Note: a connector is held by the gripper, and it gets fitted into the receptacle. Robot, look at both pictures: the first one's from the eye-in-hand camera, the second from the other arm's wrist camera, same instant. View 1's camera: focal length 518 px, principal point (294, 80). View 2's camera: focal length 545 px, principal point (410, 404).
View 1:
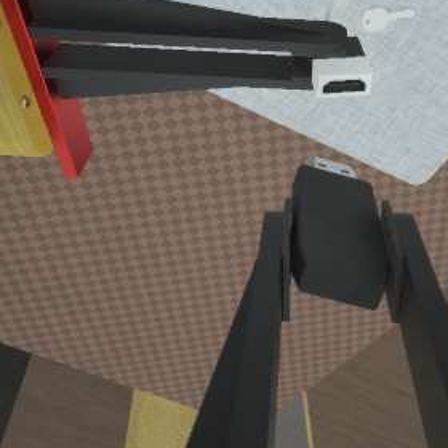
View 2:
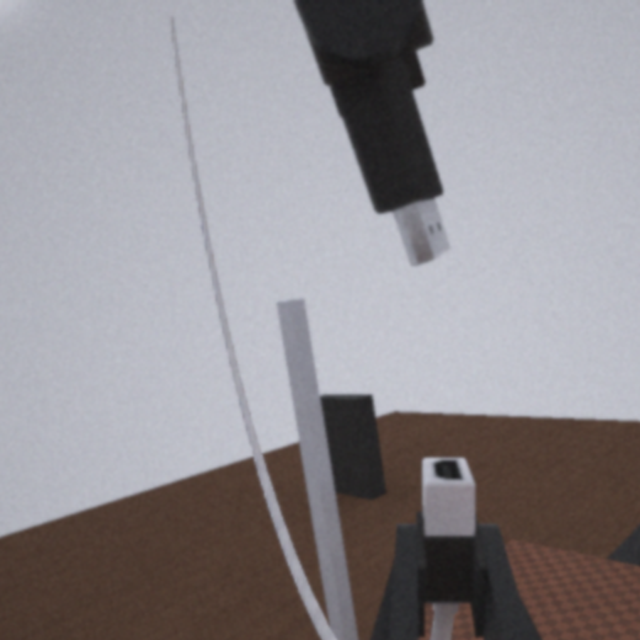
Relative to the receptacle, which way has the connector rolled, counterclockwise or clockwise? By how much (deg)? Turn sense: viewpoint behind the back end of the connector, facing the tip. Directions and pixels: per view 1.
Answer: 16° clockwise

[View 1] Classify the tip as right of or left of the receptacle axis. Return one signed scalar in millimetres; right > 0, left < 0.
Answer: -11

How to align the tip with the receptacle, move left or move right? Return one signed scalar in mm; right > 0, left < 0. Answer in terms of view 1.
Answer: 11

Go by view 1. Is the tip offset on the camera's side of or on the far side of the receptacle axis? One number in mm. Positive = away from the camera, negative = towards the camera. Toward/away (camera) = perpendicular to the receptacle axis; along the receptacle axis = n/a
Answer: -7

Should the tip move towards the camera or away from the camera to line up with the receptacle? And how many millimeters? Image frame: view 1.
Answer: 7 mm away

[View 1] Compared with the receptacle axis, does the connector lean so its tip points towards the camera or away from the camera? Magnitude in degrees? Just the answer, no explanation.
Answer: 21° away

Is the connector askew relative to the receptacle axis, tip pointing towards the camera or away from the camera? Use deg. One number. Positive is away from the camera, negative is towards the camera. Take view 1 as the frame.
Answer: 21

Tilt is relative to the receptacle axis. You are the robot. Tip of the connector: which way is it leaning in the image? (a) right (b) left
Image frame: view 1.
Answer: a

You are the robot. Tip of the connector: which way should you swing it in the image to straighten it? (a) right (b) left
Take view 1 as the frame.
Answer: b
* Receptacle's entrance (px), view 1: (344, 86)
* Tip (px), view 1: (330, 168)
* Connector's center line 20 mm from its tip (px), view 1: (334, 209)
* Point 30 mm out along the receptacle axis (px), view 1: (365, 149)
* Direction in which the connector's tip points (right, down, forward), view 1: [0.02, -0.31, 0.95]
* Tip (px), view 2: (430, 258)
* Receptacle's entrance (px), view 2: (447, 469)
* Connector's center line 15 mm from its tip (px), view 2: (400, 165)
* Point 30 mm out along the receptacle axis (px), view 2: (448, 316)
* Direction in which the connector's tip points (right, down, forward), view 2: [0.33, 0.90, 0.28]
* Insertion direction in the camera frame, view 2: [0.00, 0.99, 0.15]
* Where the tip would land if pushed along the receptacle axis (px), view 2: (429, 488)
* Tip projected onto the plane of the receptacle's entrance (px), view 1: (308, 79)
